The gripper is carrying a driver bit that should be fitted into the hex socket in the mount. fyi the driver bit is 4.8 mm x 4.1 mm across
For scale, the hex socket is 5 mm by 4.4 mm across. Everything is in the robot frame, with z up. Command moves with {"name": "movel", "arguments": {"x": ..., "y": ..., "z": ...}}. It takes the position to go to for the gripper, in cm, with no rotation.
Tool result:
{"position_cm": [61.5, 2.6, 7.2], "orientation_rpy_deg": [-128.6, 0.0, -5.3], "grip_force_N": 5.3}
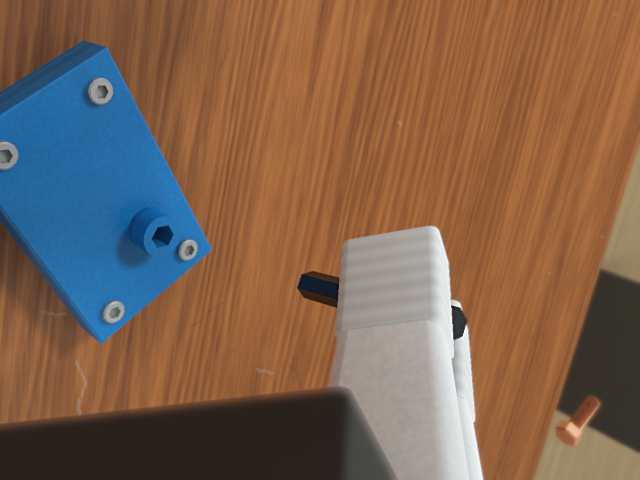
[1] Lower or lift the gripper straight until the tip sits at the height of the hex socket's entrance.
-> {"name": "movel", "arguments": {"x": 61.5, "y": 2.6, "z": 3.5}}
